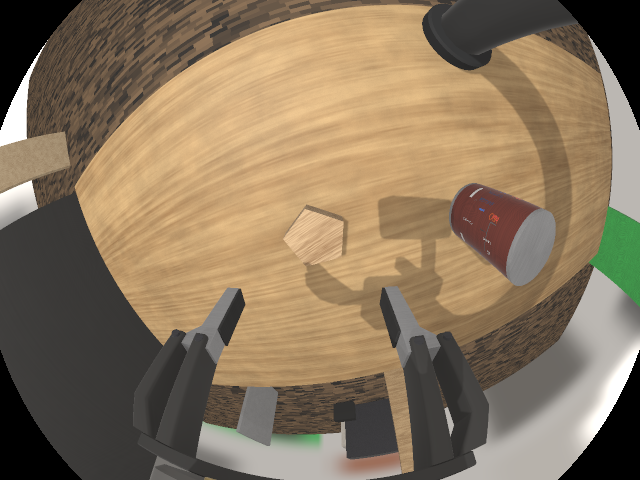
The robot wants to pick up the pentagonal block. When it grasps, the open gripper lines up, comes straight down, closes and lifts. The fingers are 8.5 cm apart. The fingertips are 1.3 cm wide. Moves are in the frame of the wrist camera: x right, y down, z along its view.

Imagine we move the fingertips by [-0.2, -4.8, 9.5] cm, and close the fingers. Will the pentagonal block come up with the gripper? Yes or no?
Yes
